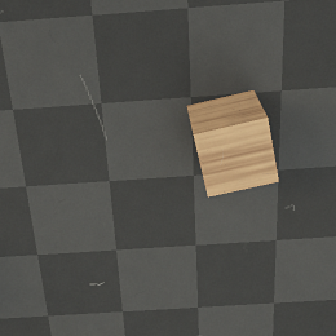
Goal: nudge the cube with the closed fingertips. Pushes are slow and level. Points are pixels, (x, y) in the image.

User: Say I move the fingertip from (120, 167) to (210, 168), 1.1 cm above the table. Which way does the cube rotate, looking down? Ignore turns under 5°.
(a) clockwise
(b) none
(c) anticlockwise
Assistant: c
